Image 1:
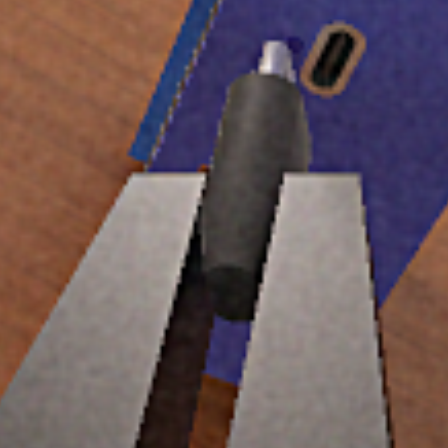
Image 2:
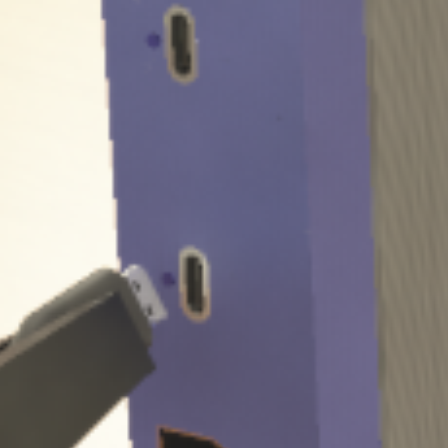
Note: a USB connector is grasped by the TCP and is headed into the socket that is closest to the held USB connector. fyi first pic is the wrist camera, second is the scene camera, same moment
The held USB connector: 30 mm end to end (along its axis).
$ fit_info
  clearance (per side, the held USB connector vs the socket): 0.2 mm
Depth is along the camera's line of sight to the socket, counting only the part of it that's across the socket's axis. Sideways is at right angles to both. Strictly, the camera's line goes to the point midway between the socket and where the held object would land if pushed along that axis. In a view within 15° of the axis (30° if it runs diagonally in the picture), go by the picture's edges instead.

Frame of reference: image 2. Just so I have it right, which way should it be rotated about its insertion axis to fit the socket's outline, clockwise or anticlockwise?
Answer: Clockwise
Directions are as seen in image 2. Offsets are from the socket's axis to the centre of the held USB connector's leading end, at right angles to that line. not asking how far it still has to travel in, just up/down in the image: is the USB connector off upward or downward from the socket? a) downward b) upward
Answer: b
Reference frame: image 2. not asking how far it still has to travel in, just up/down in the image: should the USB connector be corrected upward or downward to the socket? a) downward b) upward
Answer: a
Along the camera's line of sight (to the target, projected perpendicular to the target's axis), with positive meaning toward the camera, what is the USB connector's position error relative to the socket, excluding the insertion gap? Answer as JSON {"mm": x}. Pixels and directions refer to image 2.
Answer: {"mm": -4.1}
